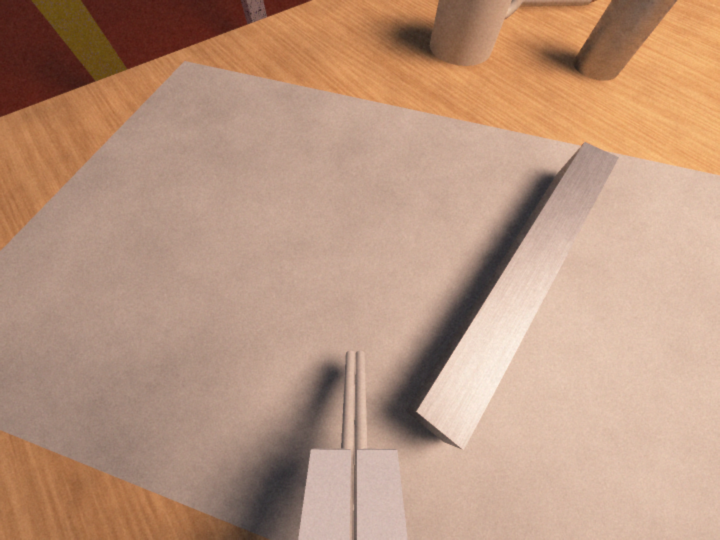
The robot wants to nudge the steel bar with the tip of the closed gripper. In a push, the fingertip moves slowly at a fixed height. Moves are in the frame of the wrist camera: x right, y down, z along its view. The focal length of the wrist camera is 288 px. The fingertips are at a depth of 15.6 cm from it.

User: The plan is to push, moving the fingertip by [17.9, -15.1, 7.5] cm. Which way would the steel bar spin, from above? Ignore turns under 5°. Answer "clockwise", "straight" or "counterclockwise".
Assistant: straight
